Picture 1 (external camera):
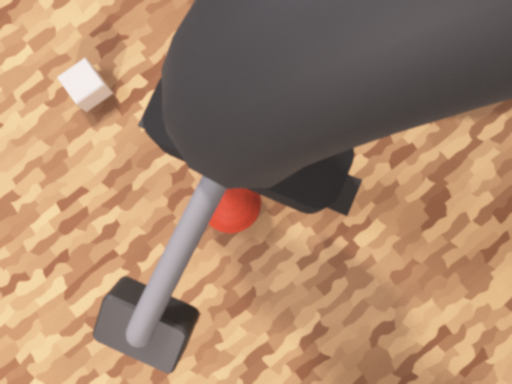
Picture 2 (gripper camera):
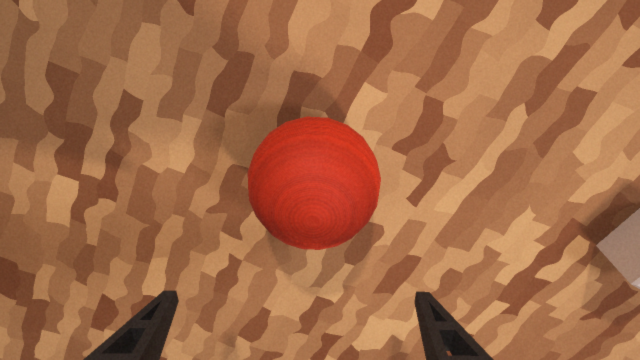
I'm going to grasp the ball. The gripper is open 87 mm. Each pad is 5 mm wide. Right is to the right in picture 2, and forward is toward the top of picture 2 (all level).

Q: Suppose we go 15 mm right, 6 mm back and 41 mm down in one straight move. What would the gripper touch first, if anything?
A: Nothing
